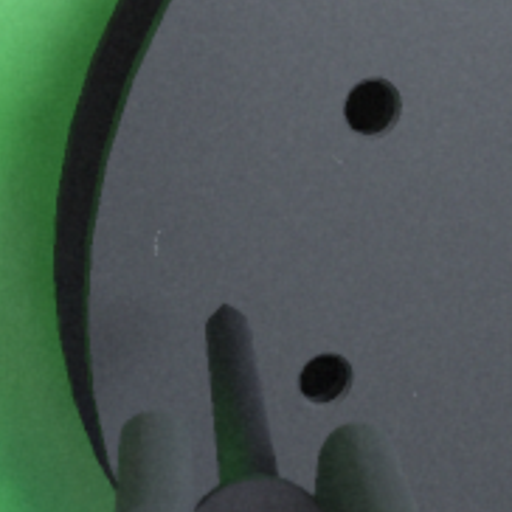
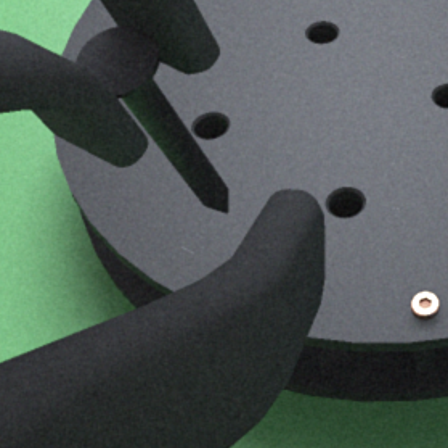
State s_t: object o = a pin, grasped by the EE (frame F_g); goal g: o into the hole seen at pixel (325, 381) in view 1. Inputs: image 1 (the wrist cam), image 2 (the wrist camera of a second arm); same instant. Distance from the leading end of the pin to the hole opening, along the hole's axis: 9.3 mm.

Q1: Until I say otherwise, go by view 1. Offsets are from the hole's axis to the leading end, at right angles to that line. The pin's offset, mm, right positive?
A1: -19 mm
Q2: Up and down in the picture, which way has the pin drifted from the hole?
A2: Up
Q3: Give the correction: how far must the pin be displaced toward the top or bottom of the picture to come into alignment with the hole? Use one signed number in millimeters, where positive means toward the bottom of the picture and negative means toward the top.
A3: +17 mm
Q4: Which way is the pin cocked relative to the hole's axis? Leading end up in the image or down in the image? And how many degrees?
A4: Up, 2°
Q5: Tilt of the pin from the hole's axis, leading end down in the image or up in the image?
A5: Up
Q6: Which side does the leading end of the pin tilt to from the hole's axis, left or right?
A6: Right
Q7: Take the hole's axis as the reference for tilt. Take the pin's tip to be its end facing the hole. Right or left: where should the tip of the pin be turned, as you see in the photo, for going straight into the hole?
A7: left
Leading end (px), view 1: (224, 306)
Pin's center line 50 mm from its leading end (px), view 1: (249, 482)
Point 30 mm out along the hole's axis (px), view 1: (417, 466)
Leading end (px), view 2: (226, 211)
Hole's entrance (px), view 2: (345, 202)
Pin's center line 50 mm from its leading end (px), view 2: (143, 96)
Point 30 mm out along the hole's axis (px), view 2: (336, 111)
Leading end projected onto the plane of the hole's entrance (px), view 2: (233, 237)
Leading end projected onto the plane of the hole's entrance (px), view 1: (203, 286)
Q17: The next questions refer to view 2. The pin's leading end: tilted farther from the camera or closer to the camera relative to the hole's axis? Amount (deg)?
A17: Farther, 13°
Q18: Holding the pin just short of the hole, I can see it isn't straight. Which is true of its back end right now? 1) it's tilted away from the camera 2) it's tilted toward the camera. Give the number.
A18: 2
